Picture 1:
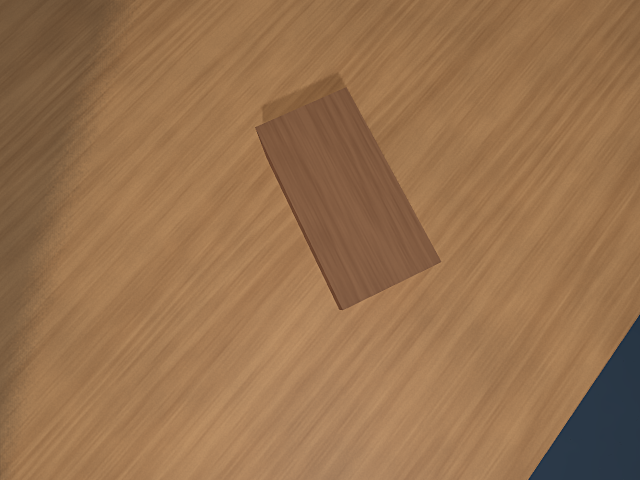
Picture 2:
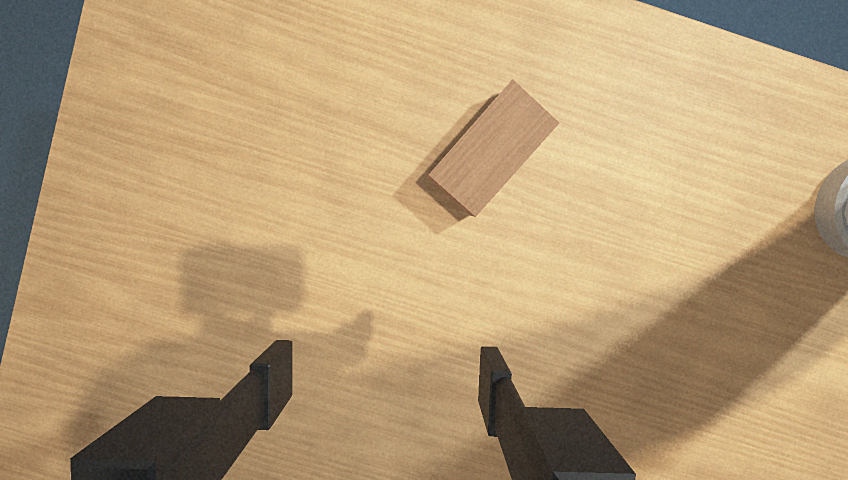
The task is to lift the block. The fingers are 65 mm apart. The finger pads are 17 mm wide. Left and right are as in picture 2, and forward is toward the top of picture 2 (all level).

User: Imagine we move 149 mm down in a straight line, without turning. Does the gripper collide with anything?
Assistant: No.
